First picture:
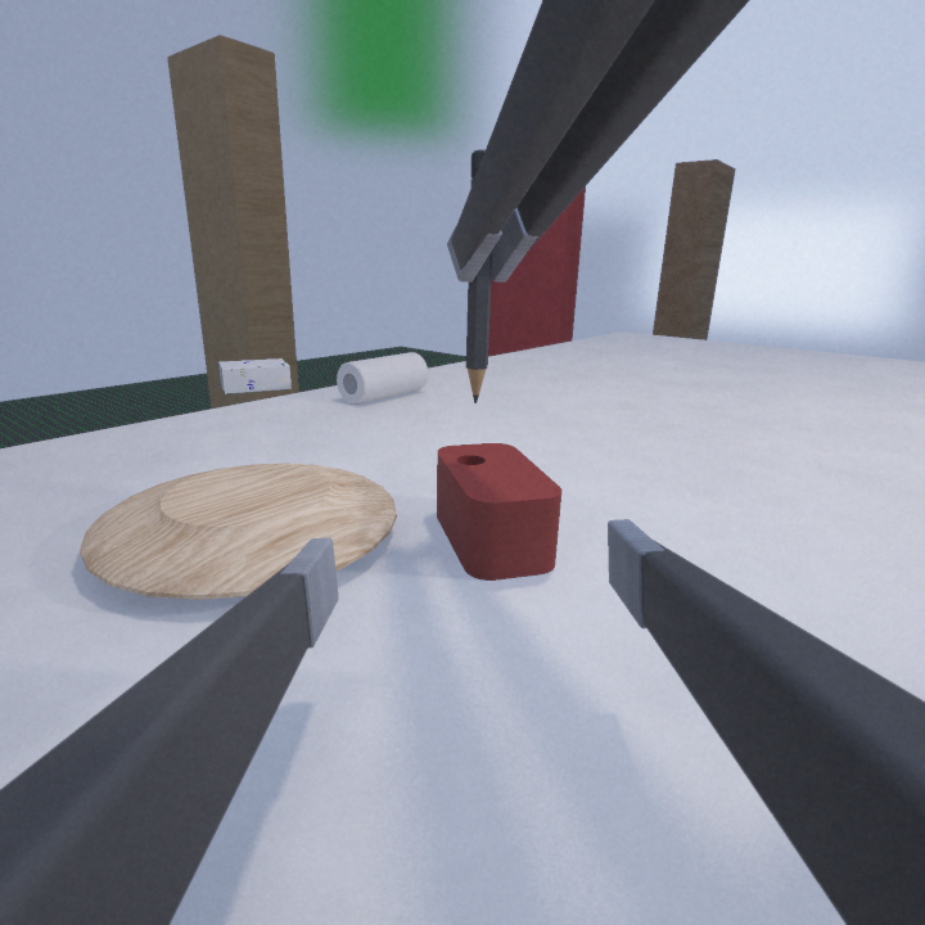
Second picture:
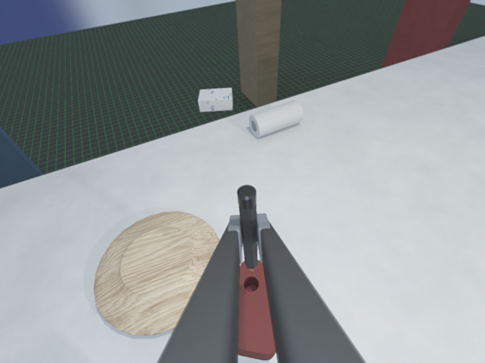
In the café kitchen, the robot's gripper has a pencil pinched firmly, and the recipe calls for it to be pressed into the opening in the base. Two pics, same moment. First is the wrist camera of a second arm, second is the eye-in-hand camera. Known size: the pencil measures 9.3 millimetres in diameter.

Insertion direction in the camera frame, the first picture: [-0.02, 0.94, 0.33]
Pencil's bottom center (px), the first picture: (475, 403)
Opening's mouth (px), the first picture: (470, 460)
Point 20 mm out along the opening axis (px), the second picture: (250, 274)
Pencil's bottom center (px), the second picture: (251, 271)
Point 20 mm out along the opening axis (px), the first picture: (472, 415)
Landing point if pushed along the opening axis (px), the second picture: (252, 284)
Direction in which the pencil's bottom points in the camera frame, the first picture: [-0.02, 0.94, 0.33]
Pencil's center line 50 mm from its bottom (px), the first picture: (479, 277)
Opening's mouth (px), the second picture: (251, 283)
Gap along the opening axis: 25.2 mm
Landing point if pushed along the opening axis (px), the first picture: (473, 460)
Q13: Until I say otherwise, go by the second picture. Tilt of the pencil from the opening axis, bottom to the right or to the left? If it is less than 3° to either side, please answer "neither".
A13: neither
